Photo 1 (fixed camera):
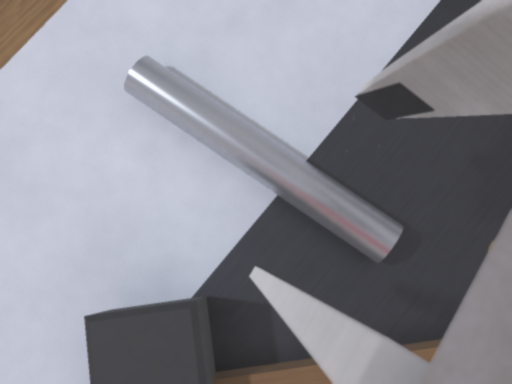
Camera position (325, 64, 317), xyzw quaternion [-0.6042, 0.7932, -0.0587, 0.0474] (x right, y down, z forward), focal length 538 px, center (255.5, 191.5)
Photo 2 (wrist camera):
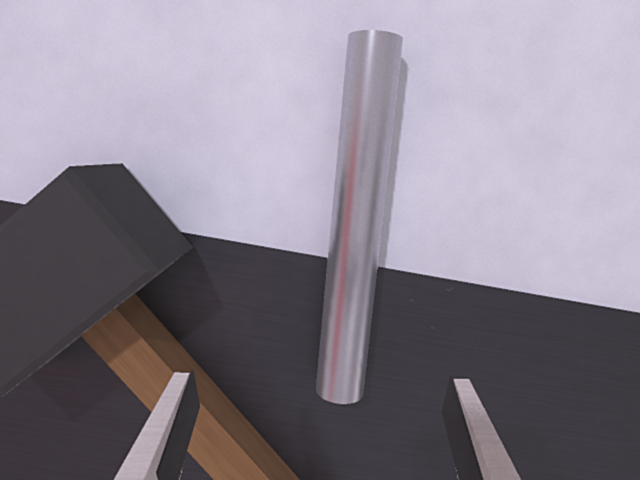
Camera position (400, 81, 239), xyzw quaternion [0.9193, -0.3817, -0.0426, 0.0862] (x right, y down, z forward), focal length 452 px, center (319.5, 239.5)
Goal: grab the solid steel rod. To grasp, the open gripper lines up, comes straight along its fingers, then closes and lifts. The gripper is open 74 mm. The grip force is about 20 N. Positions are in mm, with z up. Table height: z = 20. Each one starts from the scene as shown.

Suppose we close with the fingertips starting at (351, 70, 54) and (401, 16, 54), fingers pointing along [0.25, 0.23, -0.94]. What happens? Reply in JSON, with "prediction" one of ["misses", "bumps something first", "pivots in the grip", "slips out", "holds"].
{"prediction": "misses"}

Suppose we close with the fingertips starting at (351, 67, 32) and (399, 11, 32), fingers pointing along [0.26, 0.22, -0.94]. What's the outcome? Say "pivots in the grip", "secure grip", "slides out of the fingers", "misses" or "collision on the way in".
secure grip

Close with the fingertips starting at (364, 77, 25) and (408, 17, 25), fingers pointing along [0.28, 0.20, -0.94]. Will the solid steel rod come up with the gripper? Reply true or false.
true

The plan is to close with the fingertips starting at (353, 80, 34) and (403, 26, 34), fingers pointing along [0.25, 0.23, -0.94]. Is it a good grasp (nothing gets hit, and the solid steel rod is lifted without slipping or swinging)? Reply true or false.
true

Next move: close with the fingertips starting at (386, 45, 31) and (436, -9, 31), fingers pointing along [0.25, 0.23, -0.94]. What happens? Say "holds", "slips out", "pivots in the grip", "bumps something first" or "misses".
bumps something first

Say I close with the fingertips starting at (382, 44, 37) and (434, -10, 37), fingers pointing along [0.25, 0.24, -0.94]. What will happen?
A finger hits the solid steel rod on the way in.

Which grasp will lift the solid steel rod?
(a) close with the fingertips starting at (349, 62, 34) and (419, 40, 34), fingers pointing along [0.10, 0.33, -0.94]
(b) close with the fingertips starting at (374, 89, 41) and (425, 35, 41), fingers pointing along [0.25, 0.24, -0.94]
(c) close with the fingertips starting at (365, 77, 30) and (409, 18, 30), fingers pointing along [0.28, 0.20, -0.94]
(c)

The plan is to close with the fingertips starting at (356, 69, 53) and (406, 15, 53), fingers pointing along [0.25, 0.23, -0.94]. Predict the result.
The fingers miss it, and close on air.

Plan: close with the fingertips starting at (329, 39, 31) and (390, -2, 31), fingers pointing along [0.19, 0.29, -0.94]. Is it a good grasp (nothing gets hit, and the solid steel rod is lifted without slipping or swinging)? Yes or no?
No

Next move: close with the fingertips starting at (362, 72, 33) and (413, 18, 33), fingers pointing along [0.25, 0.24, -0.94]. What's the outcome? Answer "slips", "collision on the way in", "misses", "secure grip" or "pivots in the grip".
secure grip

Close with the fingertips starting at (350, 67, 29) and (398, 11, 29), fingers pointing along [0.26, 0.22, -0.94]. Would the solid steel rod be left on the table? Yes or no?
No
